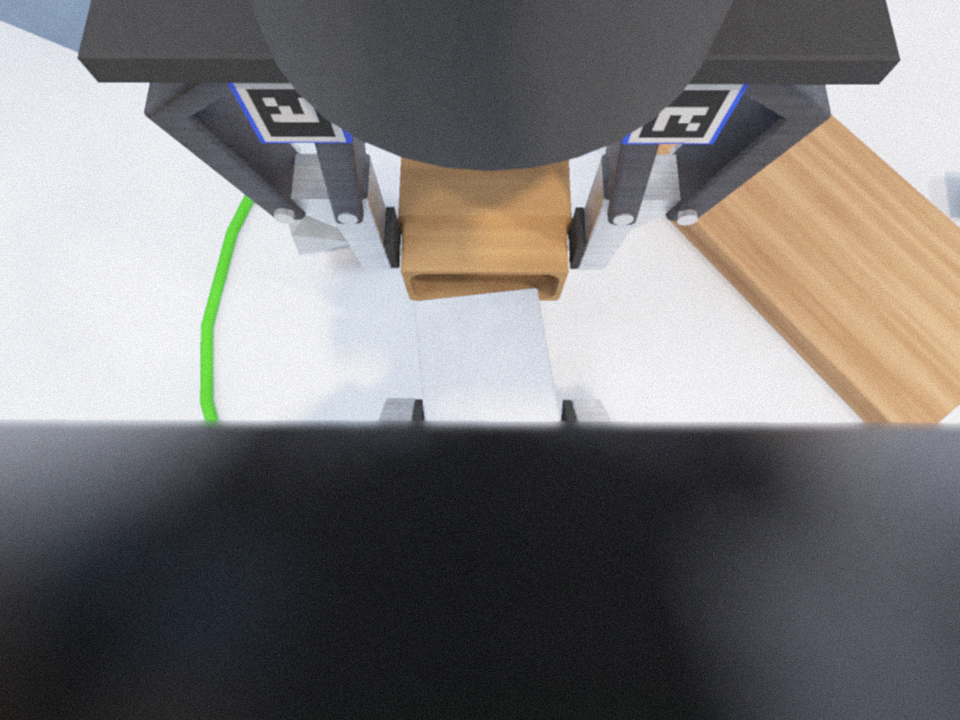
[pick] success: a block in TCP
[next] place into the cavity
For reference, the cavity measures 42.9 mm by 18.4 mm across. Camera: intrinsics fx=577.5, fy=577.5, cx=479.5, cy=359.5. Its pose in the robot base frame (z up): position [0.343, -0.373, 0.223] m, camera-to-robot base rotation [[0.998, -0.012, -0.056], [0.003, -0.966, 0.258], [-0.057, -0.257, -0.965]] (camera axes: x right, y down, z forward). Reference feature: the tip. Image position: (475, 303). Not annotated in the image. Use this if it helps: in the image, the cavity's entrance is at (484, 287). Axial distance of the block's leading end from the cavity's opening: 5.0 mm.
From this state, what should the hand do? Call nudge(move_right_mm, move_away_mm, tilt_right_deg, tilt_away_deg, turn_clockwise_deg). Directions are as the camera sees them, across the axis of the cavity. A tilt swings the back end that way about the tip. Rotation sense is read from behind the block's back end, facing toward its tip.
nudge(2.5, -0.1, -7, 4, -1)
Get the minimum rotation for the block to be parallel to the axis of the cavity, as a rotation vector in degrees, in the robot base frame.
[4, 0, -8]
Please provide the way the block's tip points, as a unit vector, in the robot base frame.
[-0.13, 0.99, -0.08]
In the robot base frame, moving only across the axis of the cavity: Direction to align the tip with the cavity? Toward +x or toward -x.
+x
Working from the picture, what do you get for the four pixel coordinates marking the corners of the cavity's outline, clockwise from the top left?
(407, 274), (561, 274), (553, 299), (414, 298)
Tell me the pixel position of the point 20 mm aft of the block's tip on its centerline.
(484, 367)
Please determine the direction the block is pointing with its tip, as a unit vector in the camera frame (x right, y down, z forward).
[-0.13, -0.93, 0.34]
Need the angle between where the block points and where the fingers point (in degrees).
43
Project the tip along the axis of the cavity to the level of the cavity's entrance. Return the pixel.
(475, 287)
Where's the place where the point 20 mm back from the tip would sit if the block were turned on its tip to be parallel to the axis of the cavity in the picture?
(475, 369)
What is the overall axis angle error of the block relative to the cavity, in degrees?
8
